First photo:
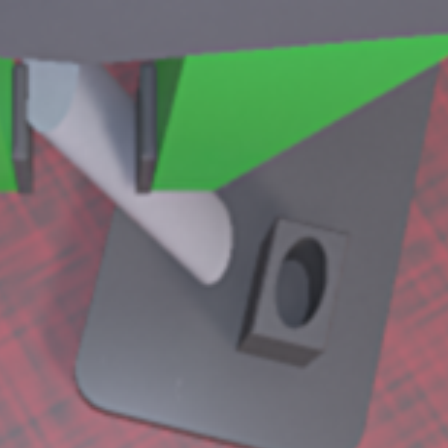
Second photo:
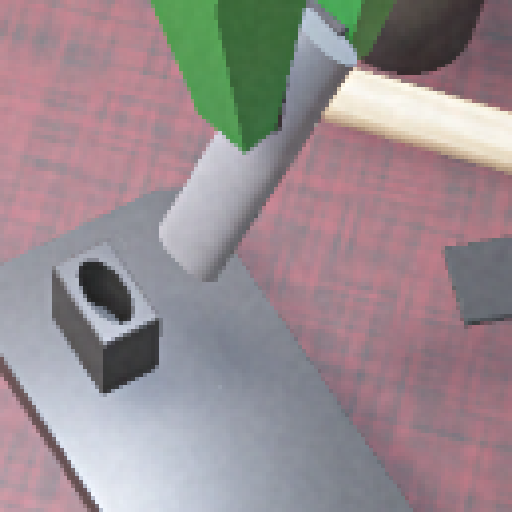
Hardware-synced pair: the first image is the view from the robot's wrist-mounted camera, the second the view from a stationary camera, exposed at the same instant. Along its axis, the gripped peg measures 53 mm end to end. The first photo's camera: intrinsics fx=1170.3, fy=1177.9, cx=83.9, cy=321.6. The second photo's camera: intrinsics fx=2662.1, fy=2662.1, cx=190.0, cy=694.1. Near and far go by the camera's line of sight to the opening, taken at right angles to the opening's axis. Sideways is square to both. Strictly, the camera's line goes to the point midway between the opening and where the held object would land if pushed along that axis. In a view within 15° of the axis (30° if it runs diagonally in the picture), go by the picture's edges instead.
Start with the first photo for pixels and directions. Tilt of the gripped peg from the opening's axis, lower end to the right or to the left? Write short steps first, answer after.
Lower end at x=208, y=239
50 mm back along its center line: x=61, y=86
If it were straight, that would be at x=258, y=118
The difference has a component of 189.7 px to the left
At about 9.11 px/mm, that's 189.7 / 9.11 = 20.8 mm
Its top leans asin(20.8 / 50) = 25° that way, so its lower end points to the right
So: Right
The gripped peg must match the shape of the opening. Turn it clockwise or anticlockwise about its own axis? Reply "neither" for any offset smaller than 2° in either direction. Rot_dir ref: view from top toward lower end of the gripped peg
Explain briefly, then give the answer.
Across its lower end, its midline runs from x=186, y=242 to x=231, y=235
Matched to the opening, that would run from x=187, y=236 to x=230, y=241
So it's rolled about 14° anticlockwise
So: Clockwise
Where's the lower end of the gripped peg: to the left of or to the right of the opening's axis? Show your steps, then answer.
Lower end at x=208, y=239, opening at x=301, y=282
Gap along the axis ≈ 3.4 mm
Pushed straight in, it lands at x=206, y=244
Its miss has a component of 100.6 px to the left
Scale that way ≈ 6.67 px/mm
Offset = 100.6 / 6.67 = 15.1 mm
So: Left
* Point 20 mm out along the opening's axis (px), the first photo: x=328, y=249
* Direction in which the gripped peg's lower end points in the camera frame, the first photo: [0.42, 0.28, 0.86]
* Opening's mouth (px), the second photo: x=106, y=291
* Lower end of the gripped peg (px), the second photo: x=187, y=254
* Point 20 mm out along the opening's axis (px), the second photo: x=108, y=229
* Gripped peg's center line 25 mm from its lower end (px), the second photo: x=249, y=155
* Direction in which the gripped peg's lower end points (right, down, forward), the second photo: [-0.42, 0.54, 0.73]
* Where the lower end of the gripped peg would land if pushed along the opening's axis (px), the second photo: x=186, y=264
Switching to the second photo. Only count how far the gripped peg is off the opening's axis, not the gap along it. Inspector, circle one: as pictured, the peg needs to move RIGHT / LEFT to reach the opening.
Left
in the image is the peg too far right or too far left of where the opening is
too far right
